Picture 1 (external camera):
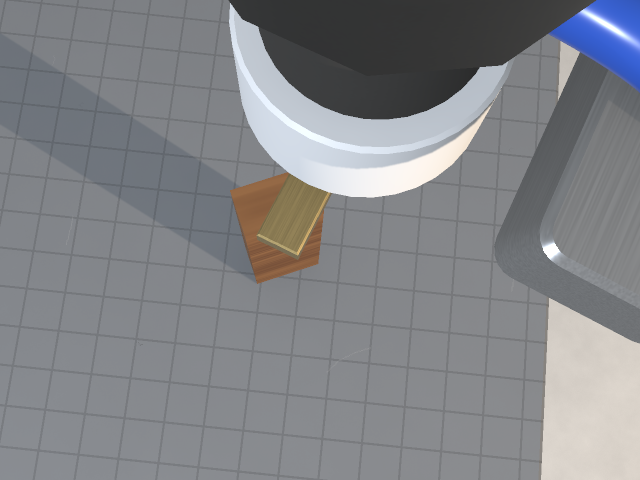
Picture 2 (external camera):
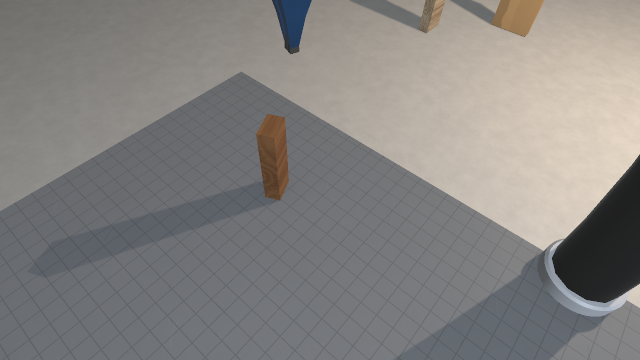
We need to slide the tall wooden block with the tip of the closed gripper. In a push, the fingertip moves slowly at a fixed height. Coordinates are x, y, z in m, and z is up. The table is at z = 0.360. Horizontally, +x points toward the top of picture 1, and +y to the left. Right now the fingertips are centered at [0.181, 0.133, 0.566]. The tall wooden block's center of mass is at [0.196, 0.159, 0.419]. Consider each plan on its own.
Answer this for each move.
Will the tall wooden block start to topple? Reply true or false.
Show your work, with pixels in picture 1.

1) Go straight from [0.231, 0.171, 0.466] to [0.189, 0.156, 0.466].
Center of mass: [279, 231]
Path: [252, 132] to [282, 223]
The push is 0.106 m up, and the edge of the base is 0.011 m past the center of mass.
Tipping takes table friction over about 0.1, and most tables have more.
Answer: true

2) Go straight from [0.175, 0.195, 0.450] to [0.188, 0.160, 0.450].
Center of mass: [279, 231]
Path: [197, 260] to [276, 232]
The push is 0.090 m up, and the edge of the base is 0.019 m past the center of mass.
Tipping takes table friction over about 0.2, and most tables have more.
Answer: true
